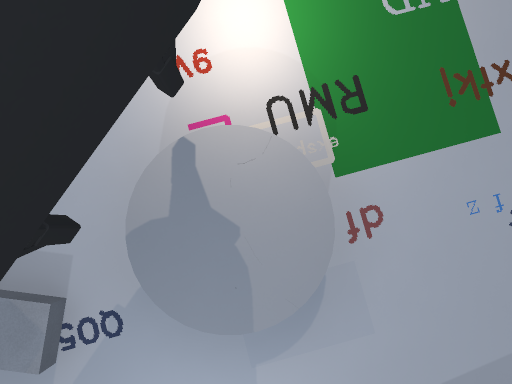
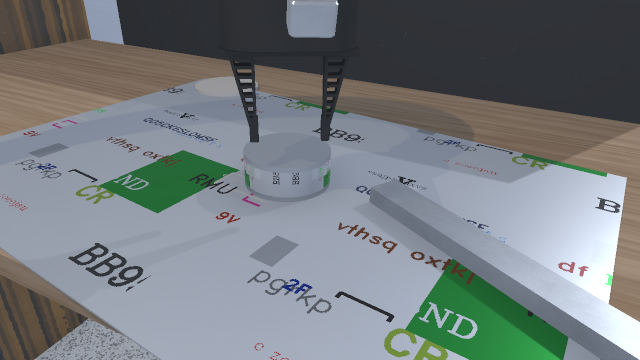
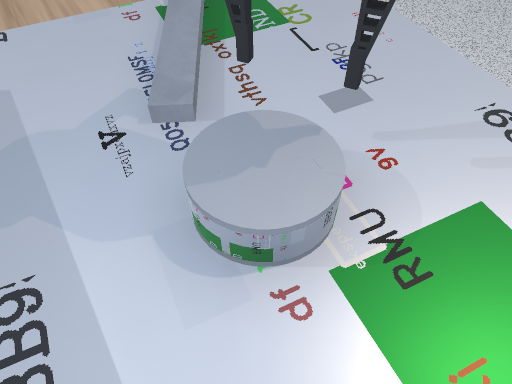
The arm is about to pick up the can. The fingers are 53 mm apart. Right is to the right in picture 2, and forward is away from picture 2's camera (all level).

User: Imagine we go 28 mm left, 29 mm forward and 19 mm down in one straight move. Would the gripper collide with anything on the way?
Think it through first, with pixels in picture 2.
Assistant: Path of the gripper's tip: [290, 140] to [262, 146]
Height above the table: 62 mm to 43 mm
Nothing is in the way.
Answer: No
